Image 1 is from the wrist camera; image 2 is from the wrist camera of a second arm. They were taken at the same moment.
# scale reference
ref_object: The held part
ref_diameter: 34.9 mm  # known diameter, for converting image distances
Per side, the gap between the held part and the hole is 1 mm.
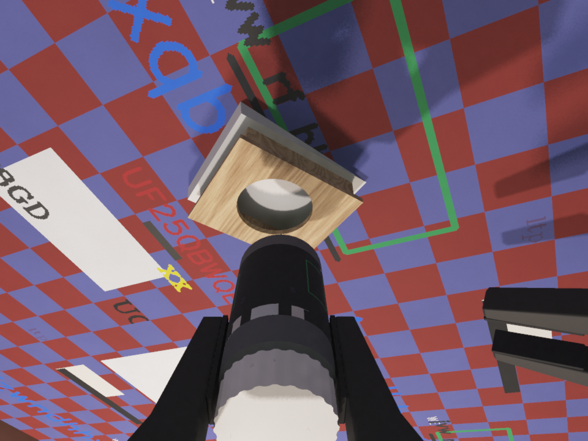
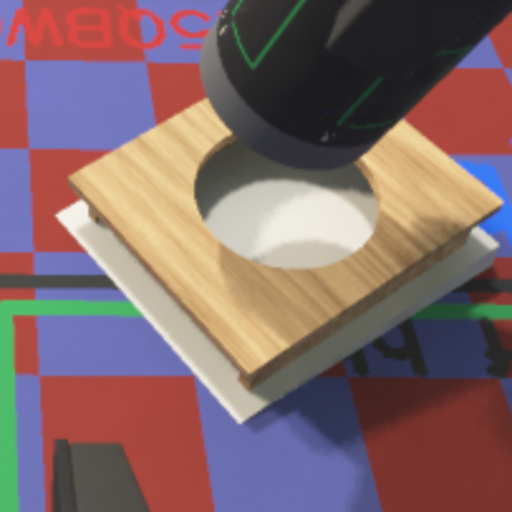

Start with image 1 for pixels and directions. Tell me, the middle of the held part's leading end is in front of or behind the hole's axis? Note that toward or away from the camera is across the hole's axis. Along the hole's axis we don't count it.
behind

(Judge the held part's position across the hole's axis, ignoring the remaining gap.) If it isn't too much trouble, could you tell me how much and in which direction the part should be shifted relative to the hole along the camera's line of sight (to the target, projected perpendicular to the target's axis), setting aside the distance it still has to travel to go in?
3.0 mm toward the camera

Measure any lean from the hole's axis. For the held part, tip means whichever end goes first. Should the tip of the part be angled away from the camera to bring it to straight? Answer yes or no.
no

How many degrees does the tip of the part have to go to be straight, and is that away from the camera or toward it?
19°, toward the camera

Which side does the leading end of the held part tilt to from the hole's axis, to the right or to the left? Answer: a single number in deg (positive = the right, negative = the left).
0

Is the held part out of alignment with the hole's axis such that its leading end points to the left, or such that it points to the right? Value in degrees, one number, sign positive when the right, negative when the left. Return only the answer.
0

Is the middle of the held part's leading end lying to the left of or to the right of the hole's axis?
right
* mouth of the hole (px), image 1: (274, 208)
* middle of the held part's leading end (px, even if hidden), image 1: (280, 267)
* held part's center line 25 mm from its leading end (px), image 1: (279, 303)
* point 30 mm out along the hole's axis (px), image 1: (271, 256)
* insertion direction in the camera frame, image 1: [0.01, -0.71, 0.70]
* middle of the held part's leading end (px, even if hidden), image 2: (287, 90)
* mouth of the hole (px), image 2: (286, 192)
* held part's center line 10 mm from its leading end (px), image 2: (313, 58)
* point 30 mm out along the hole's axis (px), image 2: (309, 92)
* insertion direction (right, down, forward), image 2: [0.06, 0.61, 0.79]
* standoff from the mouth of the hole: 0.0336 m
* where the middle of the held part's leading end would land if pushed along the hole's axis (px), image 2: (264, 203)
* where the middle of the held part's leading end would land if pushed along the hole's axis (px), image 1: (283, 213)

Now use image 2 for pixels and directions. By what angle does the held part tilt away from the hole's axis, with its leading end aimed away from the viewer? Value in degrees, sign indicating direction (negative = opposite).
4

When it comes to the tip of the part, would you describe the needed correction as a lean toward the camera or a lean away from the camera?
Toward
